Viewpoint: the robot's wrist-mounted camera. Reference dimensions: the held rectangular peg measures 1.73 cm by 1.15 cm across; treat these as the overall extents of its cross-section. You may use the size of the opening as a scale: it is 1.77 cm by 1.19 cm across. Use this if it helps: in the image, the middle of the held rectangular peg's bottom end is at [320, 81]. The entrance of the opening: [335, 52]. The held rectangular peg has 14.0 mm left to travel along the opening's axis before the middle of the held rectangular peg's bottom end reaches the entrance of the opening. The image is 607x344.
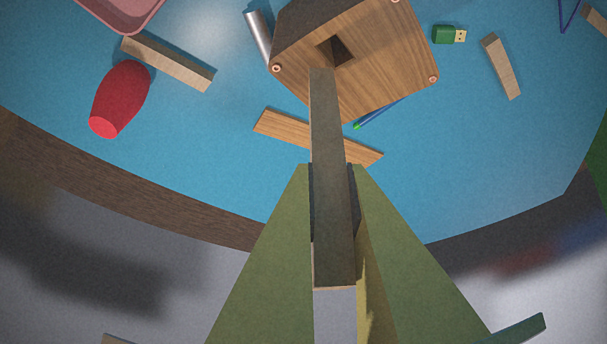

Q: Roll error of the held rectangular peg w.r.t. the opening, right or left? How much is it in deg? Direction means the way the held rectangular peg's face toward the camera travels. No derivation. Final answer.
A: Right, 38.4 degrees
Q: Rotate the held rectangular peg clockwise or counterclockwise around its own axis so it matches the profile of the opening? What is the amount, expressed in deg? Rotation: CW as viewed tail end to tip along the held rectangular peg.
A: Counterclockwise, 38.4 degrees
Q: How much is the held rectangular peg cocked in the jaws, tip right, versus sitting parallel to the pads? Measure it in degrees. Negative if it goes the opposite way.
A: 0.0
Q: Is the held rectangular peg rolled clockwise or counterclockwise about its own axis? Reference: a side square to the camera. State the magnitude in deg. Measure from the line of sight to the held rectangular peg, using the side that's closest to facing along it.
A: Clockwise, 6.8 degrees
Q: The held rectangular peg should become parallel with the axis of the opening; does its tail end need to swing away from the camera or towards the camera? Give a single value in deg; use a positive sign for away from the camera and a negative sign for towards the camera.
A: 0.0
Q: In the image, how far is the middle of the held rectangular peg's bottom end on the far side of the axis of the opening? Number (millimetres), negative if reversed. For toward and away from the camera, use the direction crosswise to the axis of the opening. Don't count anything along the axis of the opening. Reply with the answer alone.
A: +7
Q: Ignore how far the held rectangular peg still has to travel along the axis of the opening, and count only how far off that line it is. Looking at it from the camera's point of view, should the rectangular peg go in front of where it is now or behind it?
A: front
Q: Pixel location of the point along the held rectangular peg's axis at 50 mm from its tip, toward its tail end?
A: [326, 167]
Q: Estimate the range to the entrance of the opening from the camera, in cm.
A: 13.3 cm
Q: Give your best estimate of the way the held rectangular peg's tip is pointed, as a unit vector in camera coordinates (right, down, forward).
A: [0.00, -0.86, 0.51]
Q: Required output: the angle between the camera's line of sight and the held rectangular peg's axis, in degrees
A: 38.6 degrees
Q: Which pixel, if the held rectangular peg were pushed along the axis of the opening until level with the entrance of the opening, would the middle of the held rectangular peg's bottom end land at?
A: [318, 65]
